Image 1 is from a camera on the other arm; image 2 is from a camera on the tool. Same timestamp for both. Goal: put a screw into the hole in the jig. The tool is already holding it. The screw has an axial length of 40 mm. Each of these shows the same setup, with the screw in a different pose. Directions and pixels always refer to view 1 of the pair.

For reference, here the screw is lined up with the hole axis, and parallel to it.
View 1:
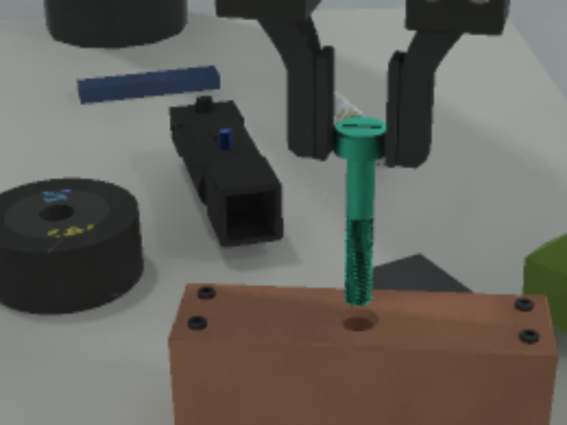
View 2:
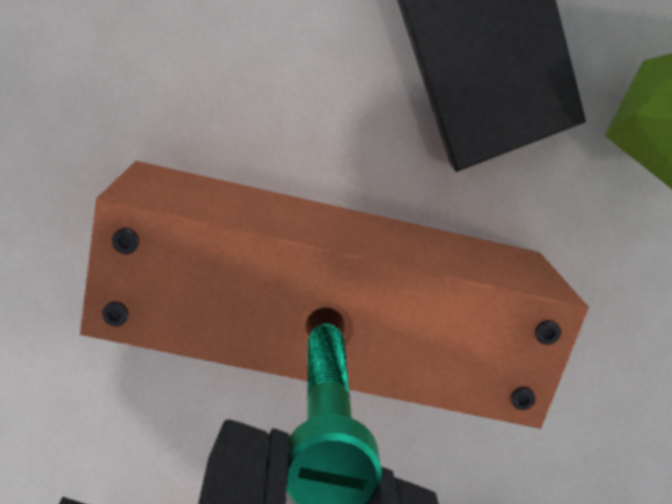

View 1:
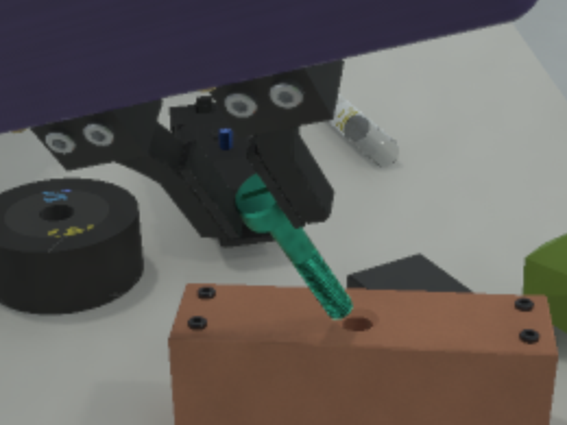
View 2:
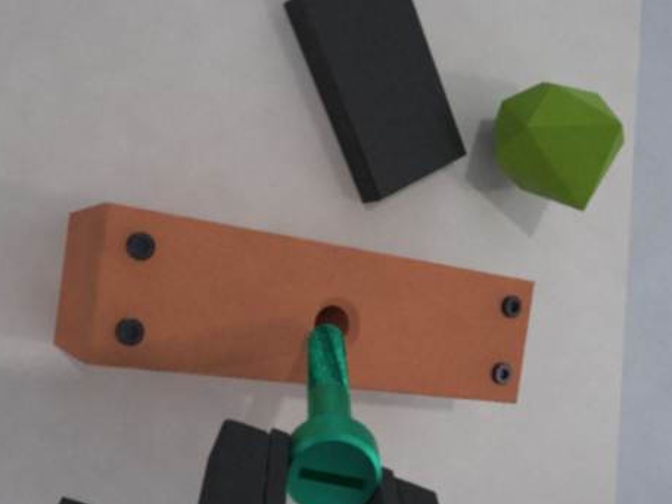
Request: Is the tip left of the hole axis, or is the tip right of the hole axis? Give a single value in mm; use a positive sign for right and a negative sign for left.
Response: -3.6
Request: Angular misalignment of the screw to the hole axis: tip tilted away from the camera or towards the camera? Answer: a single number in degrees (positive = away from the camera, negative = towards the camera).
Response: 22.1
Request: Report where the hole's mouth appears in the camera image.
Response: (357, 319)

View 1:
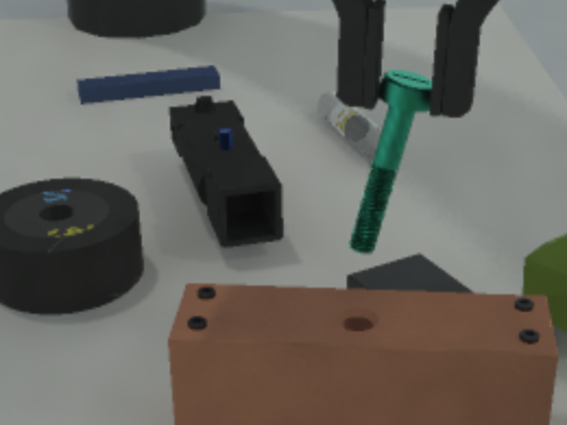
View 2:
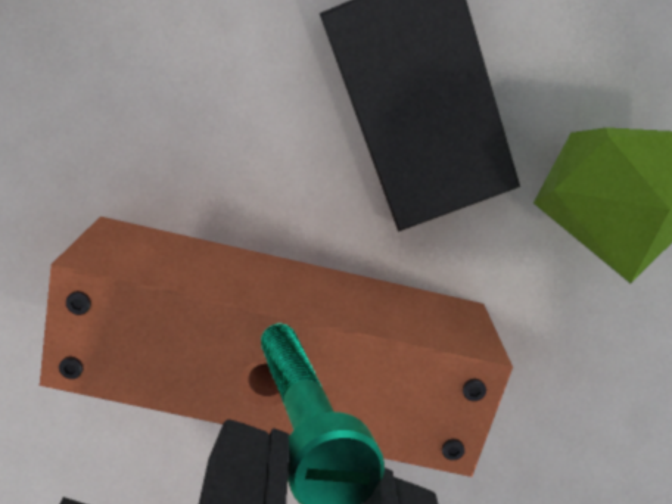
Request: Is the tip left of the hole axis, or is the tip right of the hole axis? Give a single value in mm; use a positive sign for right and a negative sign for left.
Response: 0.5
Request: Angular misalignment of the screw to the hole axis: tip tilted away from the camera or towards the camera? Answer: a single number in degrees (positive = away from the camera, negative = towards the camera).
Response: -3.0
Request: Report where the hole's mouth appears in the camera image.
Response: (357, 319)

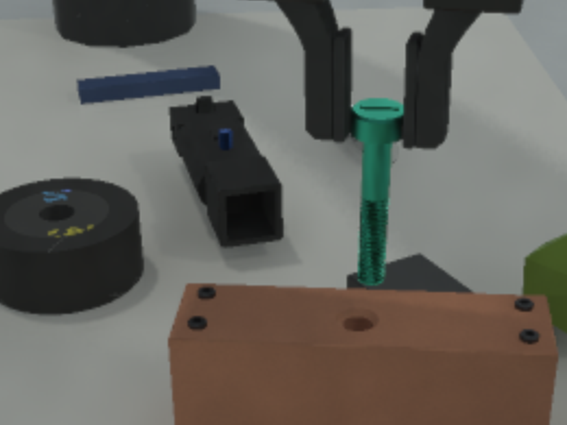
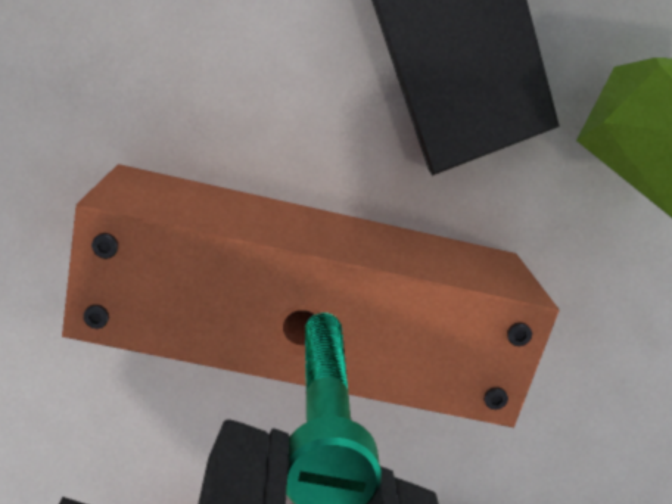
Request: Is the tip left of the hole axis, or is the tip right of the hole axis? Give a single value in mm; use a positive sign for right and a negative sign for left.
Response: 2.7
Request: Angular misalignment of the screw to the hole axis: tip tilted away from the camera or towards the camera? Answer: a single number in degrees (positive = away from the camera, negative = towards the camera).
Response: 2.7
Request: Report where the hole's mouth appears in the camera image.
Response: (357, 319)
